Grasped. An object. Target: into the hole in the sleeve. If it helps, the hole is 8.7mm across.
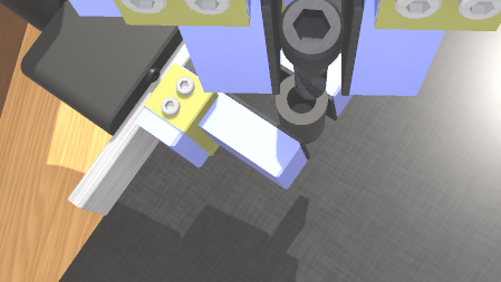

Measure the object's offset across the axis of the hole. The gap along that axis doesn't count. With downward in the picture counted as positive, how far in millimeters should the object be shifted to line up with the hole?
-3.0 mm
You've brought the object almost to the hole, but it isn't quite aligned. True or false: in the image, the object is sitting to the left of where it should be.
False
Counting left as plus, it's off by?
-2.5 mm
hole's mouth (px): [301, 99]
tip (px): [310, 85]
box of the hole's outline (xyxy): [286, 84, 316, 113]
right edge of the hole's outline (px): [316, 99]
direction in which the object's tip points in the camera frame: [-0.02, 0.06, 1.00]
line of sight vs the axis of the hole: 15.4 deg
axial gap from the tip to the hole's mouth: 24.1 mm
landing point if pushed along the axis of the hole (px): [310, 109]
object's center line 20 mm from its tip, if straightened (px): [311, 57]
